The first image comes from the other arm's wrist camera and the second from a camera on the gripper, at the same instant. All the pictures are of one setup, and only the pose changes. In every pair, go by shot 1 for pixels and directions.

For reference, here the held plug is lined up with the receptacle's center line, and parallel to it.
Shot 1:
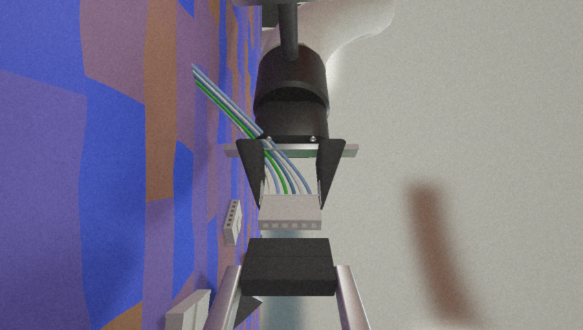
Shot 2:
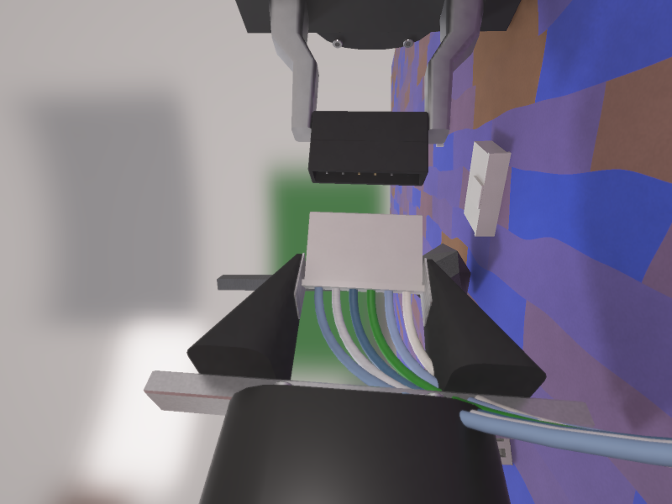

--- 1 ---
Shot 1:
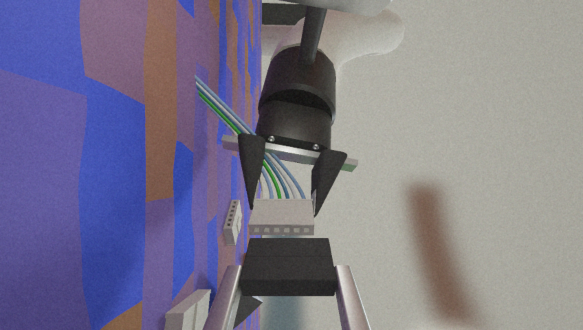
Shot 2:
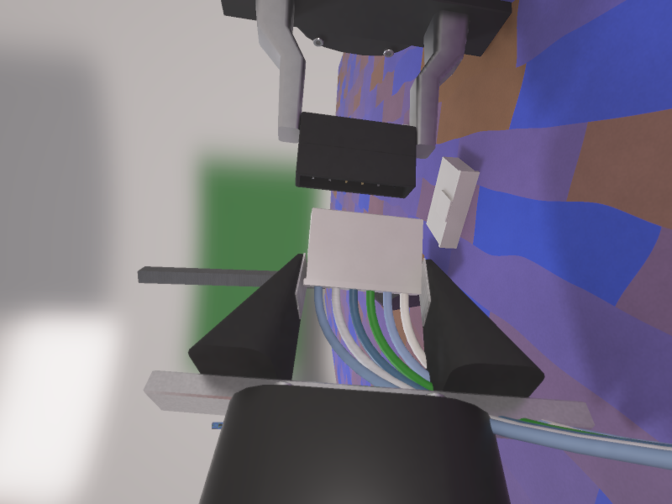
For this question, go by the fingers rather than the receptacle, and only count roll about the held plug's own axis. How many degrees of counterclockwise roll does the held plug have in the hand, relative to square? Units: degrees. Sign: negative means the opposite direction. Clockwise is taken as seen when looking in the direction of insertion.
-11

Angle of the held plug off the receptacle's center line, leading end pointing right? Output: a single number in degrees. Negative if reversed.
-1

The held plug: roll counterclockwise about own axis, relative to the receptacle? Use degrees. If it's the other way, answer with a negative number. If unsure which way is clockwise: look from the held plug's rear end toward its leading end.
0

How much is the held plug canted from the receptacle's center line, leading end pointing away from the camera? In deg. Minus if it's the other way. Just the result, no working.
-3

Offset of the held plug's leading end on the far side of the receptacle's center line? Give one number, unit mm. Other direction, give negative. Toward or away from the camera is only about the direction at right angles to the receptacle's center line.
0

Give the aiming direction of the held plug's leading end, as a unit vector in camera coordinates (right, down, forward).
[-0.01, 0.41, -0.91]

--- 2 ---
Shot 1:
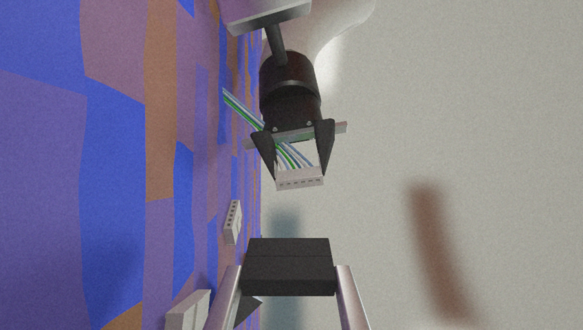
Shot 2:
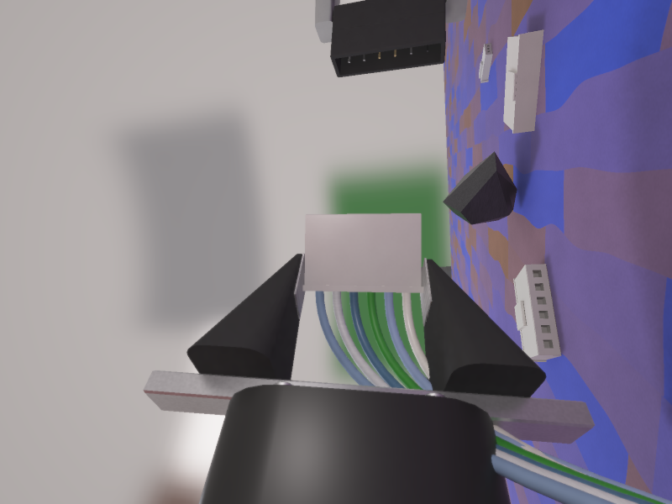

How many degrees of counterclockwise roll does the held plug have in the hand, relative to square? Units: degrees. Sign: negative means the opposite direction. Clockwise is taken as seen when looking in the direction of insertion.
2

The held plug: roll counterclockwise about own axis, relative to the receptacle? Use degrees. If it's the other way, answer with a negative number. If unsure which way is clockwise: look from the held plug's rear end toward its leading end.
-8

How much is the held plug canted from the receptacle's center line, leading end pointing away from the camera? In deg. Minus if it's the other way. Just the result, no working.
-11

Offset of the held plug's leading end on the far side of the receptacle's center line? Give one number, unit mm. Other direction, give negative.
0

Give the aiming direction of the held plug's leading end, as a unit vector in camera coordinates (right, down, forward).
[0.00, 0.27, -0.96]
